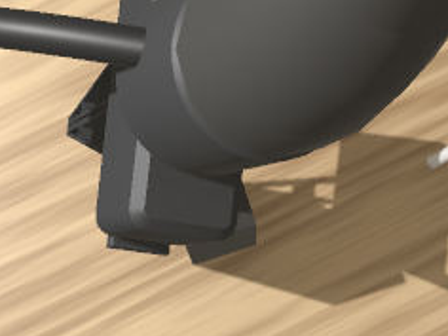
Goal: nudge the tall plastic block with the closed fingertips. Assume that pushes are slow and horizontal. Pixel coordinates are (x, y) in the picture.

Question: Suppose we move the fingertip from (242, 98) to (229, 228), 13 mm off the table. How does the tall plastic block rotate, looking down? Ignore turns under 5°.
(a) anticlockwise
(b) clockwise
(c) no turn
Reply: b
